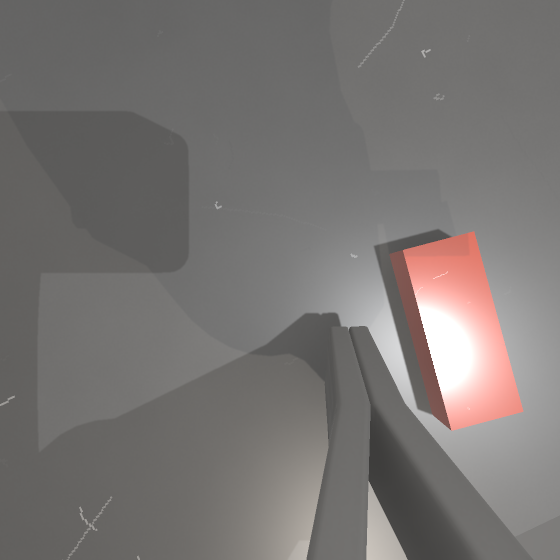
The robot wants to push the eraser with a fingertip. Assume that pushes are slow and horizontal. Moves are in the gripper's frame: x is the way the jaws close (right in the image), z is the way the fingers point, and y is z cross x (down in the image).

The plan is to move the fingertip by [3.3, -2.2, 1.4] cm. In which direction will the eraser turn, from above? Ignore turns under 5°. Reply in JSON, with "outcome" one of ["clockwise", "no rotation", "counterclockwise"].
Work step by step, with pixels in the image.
The push goes from [345, 358] to [454, 269].
In the image, it goes mostly right.
The center of mass is at [452, 327].
The push's line passes above the center of mass.
Pushing right, above the center of mass, turns it clockwise.
Answer: {"outcome": "clockwise"}
